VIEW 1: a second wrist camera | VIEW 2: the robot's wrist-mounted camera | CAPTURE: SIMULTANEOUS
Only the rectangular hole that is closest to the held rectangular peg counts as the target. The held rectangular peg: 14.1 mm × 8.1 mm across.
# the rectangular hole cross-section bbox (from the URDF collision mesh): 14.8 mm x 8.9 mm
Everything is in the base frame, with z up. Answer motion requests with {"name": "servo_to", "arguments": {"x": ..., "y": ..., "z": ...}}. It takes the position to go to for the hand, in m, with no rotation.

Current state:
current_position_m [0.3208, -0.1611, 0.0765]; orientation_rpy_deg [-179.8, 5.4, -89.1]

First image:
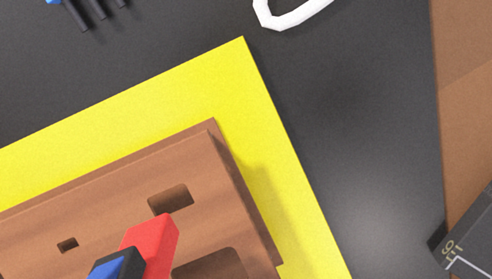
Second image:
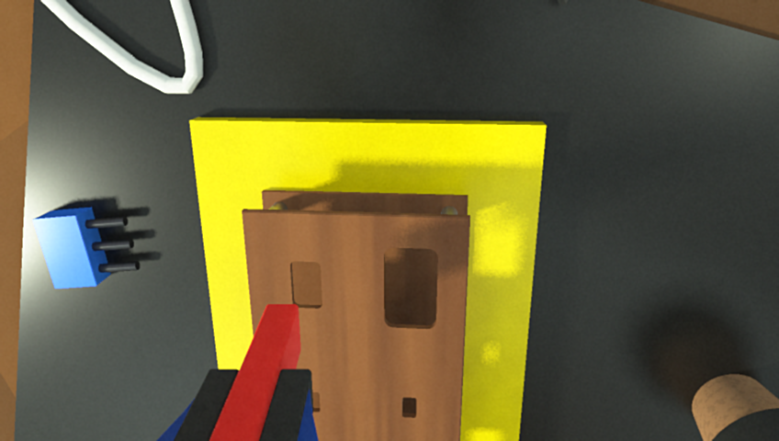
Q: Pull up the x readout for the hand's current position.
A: 0.3208 m
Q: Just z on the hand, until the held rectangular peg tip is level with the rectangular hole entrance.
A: {"name": "servo_to", "arguments": {"x": 0.3208, "y": -0.1611, "z": 0.0528}}
